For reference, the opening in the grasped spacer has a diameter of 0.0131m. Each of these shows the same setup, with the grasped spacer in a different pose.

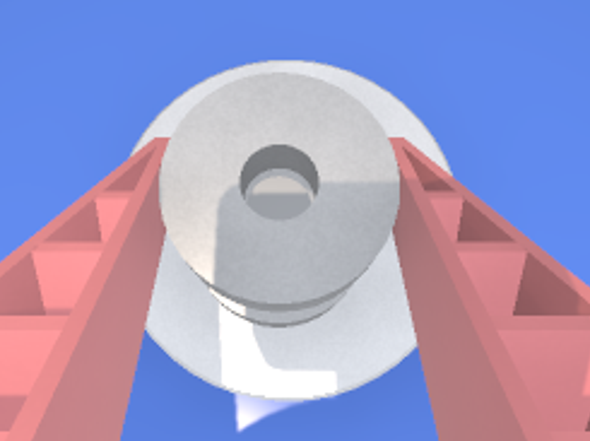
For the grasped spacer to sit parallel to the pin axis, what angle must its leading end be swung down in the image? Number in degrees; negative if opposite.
0

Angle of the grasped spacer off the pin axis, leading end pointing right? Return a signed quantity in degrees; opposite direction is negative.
0

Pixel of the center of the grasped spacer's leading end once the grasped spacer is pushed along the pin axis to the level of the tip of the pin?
(279, 208)

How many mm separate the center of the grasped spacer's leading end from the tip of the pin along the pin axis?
Hard to tell when looking along the axis: probably 0 to 12 mm. A look from the side would settle it.

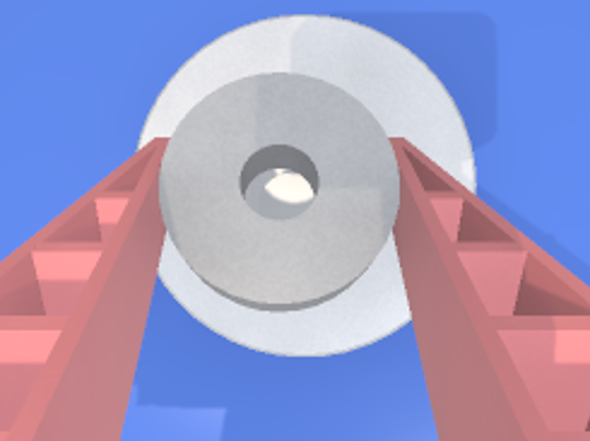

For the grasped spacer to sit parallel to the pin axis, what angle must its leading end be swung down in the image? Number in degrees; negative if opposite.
-13

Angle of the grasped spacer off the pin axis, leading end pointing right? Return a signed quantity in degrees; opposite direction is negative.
-2

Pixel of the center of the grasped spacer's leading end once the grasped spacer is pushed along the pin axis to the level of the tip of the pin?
(280, 203)

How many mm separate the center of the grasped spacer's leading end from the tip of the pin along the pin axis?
Hard to tell when looking along the axis: probably 2 to 15 mm. A look from the side would settle it.

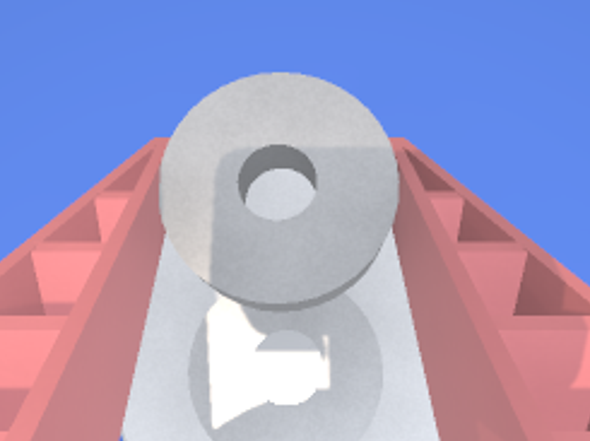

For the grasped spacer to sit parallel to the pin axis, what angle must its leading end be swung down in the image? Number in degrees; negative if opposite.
0

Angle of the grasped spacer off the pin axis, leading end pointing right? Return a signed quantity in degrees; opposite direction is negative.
3

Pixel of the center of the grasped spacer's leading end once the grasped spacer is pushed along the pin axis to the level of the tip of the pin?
(281, 203)

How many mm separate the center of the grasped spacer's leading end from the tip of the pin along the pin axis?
Hard to tell when looking along the axis: probably 0 to 8 mm. A look from the side would settle it.

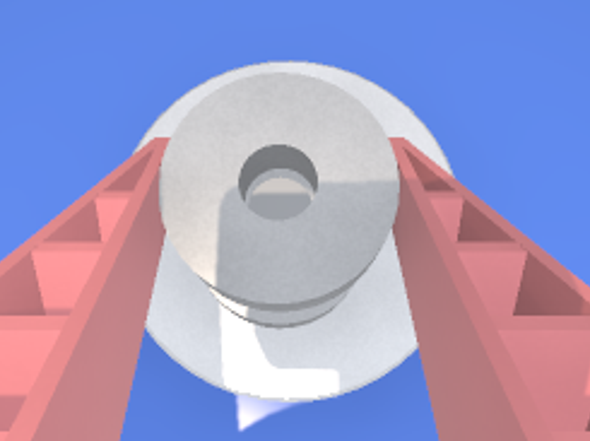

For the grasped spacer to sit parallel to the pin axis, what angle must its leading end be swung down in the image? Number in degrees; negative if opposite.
0

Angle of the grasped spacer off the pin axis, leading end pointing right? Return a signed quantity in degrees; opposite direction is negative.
2

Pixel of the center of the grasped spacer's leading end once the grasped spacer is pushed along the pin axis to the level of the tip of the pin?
(280, 209)

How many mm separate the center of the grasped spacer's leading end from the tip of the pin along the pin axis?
Hard to tell when looking along the axis: probably 0 to 12 mm. A look from the side would settle it.
